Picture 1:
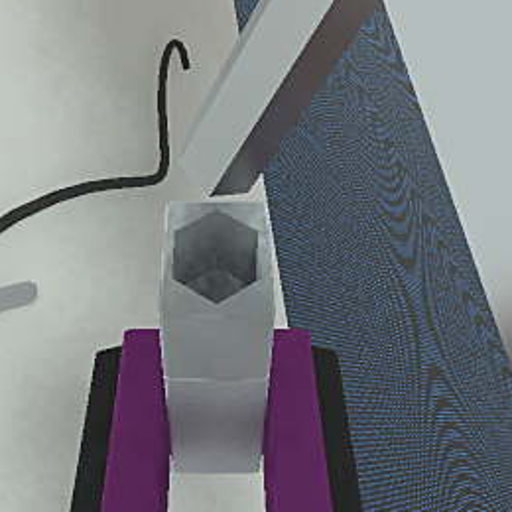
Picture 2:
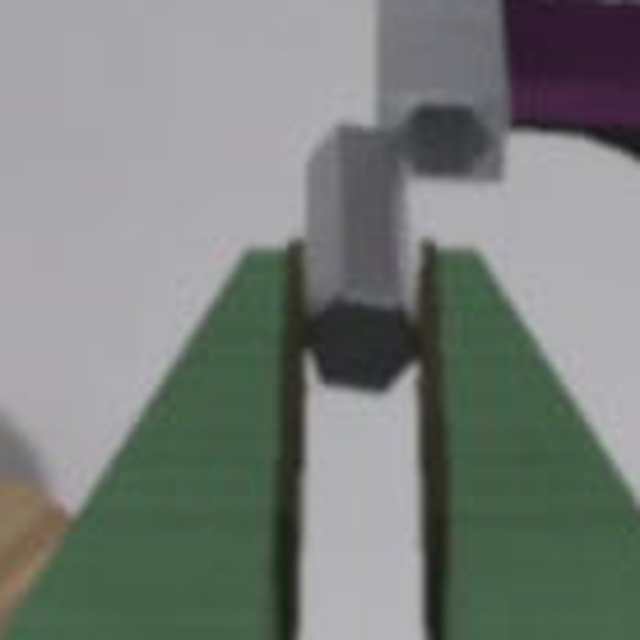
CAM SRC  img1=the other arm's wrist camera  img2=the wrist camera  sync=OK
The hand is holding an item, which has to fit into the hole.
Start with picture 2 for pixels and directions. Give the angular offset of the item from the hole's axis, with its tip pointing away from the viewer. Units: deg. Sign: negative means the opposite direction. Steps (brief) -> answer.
If it were straight, the item would be seen about 40° from end-on
It's seen about 19° from end-on
Its back end leans 40 - 19 = 21° toward the viewer, so its tip points away from the viewer
Answer: 21

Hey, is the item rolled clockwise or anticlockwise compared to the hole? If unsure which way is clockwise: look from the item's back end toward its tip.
Clockwise

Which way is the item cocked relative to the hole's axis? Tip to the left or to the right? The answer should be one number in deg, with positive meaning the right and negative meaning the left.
-1

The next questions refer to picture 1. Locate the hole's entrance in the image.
(216, 253)

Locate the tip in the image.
(215, 164)

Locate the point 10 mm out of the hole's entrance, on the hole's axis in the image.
(216, 195)

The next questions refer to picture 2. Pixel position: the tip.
(355, 164)

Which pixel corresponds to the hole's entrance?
(441, 140)

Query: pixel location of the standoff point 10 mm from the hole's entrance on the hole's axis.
(445, 206)

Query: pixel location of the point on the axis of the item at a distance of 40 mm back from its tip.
(361, 323)

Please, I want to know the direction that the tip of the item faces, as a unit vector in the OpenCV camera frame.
[-0.01, -0.23, 0.97]

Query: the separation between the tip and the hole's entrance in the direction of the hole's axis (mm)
3.5 mm

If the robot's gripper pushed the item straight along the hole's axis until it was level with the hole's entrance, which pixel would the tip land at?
(355, 142)

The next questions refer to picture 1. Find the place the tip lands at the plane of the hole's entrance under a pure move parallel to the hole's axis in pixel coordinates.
(215, 183)

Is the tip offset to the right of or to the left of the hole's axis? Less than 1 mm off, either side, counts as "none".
none
